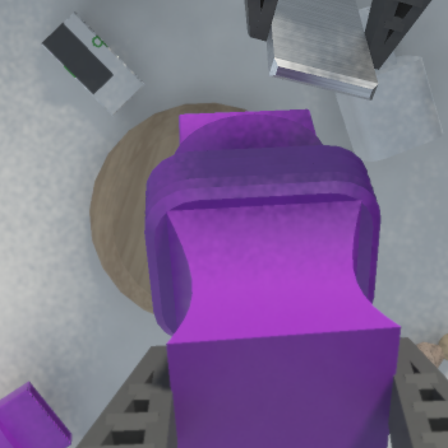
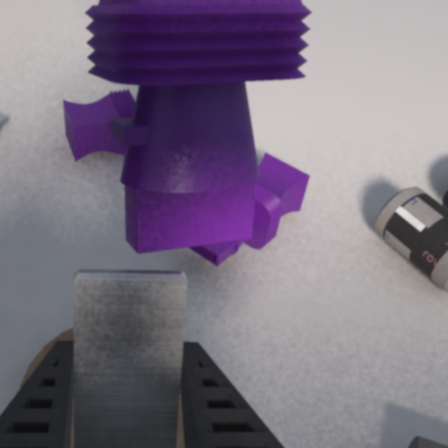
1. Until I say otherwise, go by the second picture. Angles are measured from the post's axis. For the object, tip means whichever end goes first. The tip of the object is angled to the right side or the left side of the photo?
It is angled to the right side.
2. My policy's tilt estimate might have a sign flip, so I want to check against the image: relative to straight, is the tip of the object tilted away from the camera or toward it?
The tip is tilted away from the camera.
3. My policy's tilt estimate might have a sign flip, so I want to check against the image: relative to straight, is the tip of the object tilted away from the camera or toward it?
The tip is tilted away from the camera.
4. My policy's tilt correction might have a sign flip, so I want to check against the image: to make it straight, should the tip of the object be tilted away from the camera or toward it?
The tip should be tilted toward the camera.
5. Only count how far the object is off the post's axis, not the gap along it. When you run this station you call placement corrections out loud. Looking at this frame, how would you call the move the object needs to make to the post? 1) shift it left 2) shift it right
1
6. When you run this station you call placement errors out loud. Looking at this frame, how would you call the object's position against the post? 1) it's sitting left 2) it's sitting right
2
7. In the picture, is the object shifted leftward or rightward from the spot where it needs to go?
It's shifted rightward.
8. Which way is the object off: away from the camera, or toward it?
away
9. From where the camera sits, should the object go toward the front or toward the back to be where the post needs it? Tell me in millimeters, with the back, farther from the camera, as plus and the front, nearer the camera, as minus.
-16 mm
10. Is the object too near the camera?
No
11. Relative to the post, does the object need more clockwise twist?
Yes.
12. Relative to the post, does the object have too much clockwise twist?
No.
